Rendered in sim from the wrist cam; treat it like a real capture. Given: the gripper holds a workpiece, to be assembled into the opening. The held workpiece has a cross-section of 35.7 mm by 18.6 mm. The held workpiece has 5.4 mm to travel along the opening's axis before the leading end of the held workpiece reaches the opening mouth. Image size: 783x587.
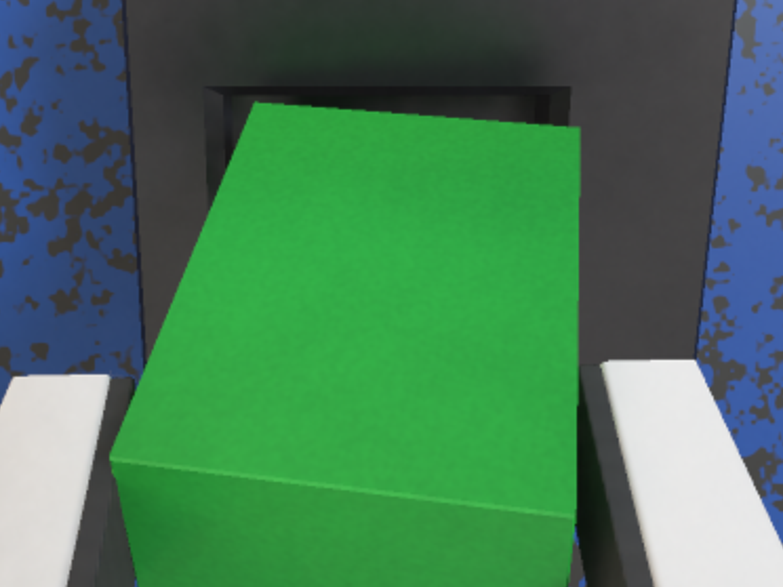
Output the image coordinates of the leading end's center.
(414, 179)
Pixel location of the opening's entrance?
(386, 184)
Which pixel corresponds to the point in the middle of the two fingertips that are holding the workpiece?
(357, 421)
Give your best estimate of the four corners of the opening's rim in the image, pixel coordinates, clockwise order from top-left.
(221, 102), (553, 102), (543, 262), (226, 264)
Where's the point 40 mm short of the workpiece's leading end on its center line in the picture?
(353, 493)
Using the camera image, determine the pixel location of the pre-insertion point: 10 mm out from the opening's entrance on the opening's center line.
(389, 228)
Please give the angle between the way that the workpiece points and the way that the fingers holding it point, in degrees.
11 deg
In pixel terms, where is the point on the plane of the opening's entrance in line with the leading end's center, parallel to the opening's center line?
(412, 157)
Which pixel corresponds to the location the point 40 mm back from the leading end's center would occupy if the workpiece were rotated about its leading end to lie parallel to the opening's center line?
(443, 416)
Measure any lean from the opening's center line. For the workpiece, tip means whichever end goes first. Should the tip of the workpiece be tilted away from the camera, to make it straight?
Yes
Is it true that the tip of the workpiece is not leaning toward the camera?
No
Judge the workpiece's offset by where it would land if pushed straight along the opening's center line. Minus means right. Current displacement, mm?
-3.3 mm
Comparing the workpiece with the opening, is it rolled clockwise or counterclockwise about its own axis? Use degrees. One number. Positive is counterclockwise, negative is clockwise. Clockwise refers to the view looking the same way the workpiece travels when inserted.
+1
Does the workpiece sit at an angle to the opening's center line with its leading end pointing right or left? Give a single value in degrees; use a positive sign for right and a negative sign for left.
+12
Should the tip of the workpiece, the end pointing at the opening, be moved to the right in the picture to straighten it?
No
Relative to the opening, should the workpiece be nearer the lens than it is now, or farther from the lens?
Farther
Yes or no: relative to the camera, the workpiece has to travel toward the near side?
No
